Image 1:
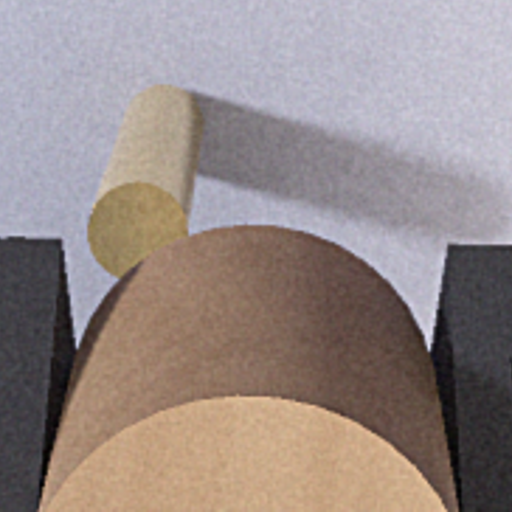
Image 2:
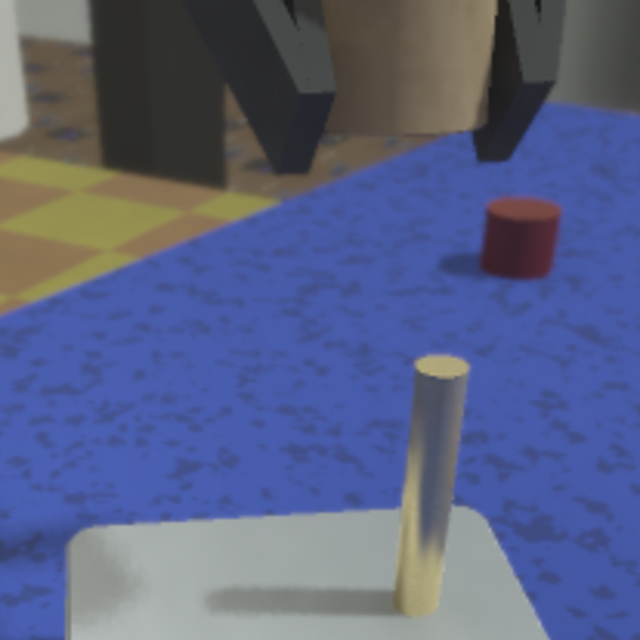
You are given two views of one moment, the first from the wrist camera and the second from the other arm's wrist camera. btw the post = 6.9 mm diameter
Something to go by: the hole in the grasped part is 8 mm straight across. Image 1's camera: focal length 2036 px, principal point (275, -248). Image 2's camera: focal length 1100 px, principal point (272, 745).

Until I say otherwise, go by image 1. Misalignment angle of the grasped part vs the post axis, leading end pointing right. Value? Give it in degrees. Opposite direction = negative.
0
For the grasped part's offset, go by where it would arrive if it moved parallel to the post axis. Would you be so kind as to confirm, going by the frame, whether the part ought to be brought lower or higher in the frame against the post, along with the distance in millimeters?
Higher, 2 mm
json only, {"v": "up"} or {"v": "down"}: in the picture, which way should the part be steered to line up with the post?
{"v": "up"}
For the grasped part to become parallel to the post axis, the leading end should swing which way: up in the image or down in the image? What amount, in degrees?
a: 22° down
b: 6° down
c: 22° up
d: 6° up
b
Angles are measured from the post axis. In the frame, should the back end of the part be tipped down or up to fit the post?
up
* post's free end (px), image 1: (137, 232)
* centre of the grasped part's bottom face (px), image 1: (253, 398)
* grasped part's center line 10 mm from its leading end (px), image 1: (250, 486)
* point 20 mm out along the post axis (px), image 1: (116, 319)
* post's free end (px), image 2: (442, 366)
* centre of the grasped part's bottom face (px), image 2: (394, 125)
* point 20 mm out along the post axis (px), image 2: (461, 197)
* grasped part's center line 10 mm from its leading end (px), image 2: (399, 17)
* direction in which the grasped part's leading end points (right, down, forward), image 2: [0.01, 0.81, 0.58]
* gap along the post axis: 27 mm
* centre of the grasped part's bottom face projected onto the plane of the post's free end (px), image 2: (376, 365)
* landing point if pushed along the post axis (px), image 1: (255, 263)
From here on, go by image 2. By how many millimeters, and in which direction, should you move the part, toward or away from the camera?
1 mm away from the camera
